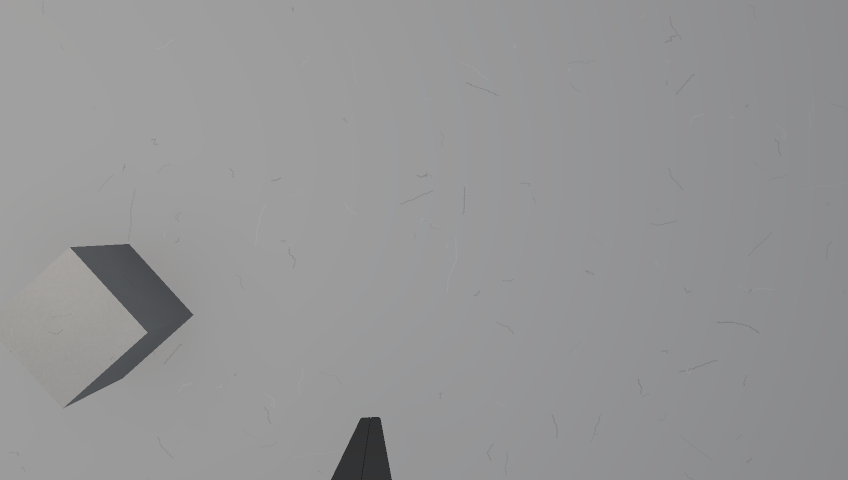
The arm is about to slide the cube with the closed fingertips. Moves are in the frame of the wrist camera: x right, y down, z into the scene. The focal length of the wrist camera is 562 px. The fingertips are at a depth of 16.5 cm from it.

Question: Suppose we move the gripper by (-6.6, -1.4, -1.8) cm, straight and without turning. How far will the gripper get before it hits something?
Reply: All the way

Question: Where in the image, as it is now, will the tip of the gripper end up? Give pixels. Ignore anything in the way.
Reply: (111, 396)

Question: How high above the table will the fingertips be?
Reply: 4.0 cm
